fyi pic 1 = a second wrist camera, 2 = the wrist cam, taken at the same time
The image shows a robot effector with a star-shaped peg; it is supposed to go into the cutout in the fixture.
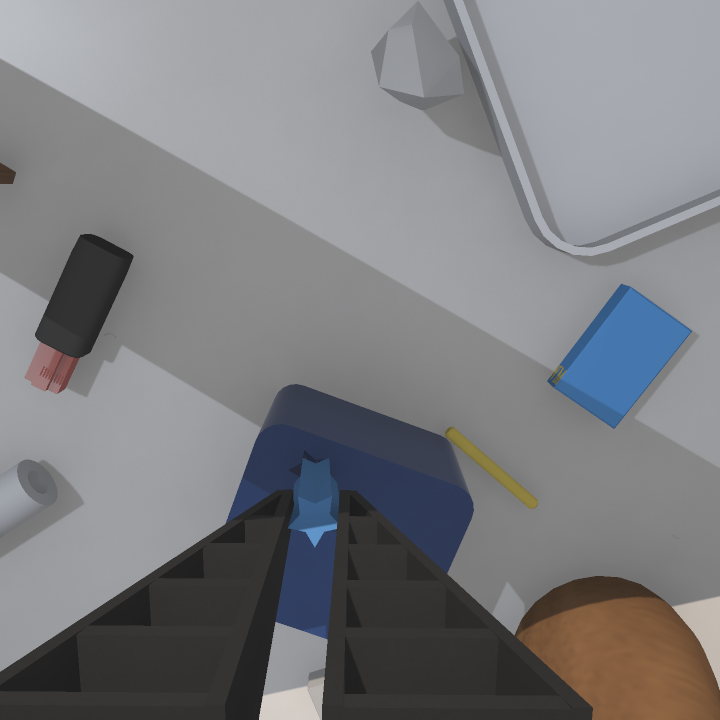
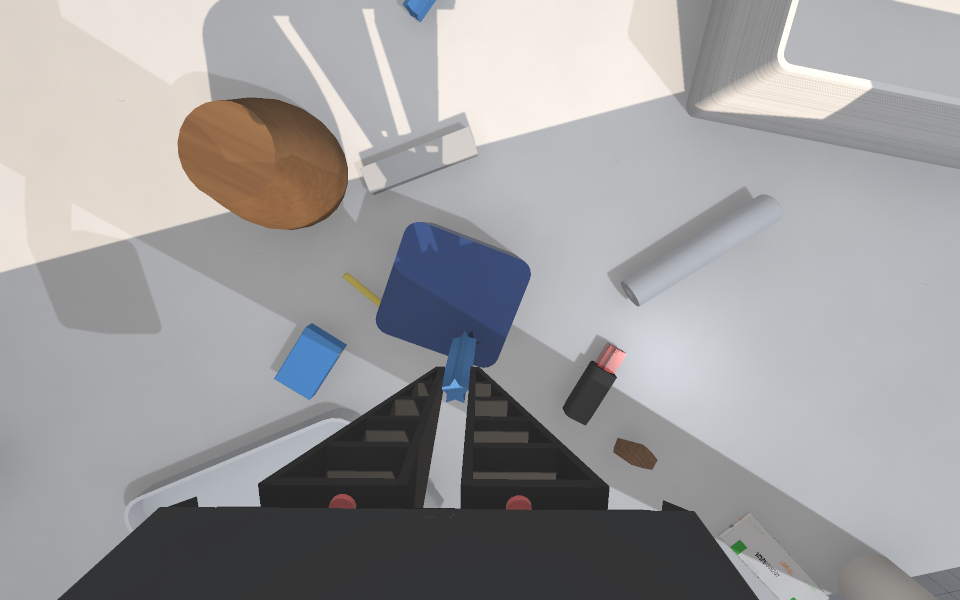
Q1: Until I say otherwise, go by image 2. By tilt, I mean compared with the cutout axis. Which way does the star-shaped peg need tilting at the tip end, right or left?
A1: Left
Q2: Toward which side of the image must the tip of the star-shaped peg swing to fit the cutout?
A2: Left
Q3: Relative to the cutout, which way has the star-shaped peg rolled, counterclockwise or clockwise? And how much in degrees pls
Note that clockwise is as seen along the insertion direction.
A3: Counterclockwise, 20 deg
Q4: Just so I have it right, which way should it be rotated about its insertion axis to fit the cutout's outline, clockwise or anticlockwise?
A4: Clockwise
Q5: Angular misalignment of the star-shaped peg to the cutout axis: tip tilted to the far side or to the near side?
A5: Near side
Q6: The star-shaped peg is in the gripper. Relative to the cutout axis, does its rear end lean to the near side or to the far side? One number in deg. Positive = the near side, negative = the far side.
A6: -10
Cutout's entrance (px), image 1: (310, 471)
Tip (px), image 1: (315, 475)
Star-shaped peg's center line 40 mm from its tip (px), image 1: (315, 513)
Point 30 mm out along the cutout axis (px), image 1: (302, 516)
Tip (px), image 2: (464, 342)
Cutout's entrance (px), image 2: (467, 342)
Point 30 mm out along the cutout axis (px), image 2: (466, 362)
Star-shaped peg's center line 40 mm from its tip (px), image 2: (456, 385)
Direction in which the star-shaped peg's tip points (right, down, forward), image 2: [0.05, -0.34, 0.94]
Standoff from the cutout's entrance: 0.21 cm
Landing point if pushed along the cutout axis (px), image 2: (465, 340)
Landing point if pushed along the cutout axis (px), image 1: (316, 472)
